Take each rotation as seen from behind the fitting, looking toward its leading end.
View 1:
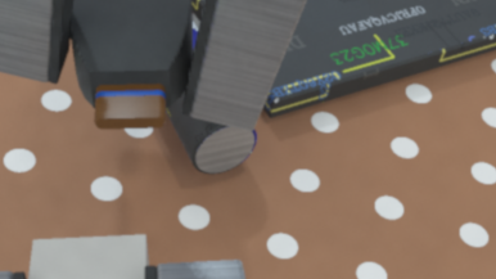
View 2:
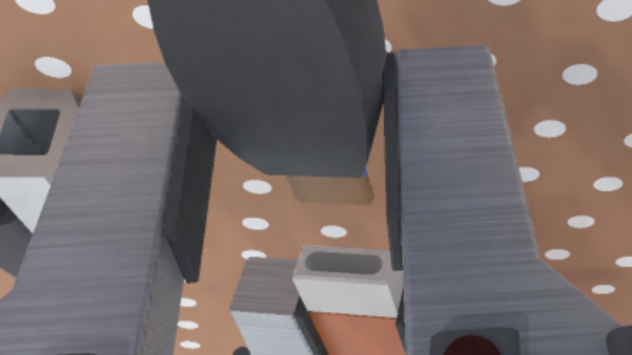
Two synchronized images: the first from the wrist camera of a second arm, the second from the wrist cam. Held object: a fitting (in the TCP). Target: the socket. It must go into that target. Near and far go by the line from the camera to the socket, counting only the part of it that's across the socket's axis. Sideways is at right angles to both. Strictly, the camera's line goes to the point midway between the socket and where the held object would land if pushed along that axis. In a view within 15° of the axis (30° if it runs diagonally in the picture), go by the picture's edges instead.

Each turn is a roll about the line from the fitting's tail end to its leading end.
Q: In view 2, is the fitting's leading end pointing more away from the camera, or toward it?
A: away
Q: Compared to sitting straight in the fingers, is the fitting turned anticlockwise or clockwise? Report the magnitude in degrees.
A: 12 degrees clockwise
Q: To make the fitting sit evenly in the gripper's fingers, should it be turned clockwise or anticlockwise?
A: anticlockwise
